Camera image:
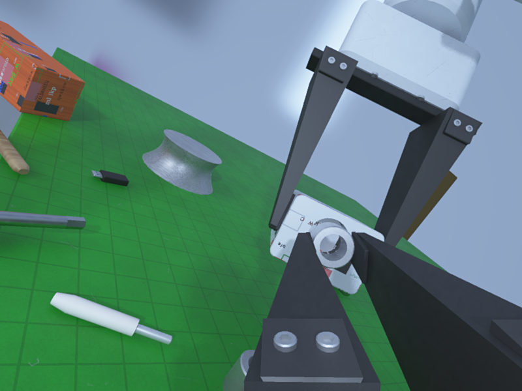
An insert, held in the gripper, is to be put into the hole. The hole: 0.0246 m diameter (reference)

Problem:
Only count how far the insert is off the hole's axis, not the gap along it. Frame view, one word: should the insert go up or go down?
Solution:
down

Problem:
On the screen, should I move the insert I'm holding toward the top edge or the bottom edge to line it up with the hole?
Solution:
bottom

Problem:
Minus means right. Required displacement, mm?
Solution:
-2 mm
